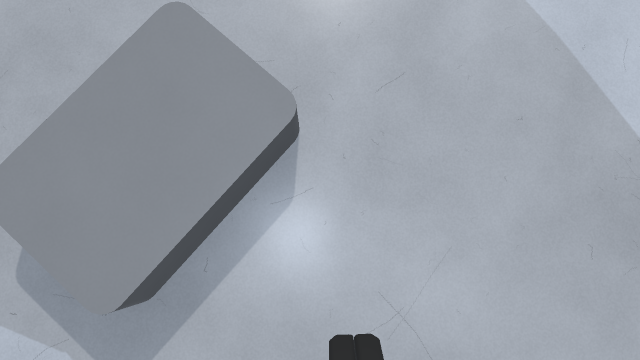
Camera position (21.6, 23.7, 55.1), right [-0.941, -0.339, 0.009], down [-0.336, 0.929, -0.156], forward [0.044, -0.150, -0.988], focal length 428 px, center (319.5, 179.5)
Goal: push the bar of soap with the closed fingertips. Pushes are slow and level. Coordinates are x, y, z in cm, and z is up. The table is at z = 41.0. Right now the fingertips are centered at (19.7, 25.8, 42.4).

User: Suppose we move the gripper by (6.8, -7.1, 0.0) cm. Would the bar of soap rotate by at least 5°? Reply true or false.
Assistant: true
